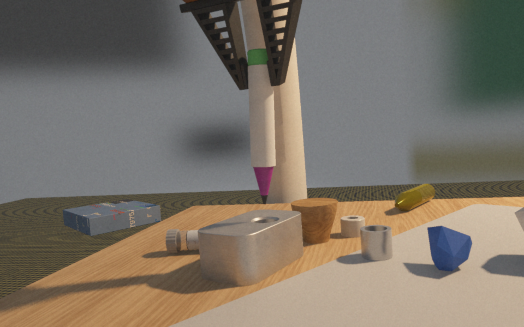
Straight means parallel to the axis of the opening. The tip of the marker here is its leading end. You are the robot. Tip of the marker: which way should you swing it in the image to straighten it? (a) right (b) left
a
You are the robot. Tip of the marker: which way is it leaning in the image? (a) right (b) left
b
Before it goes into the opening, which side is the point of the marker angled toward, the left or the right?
It's angled toward the left.
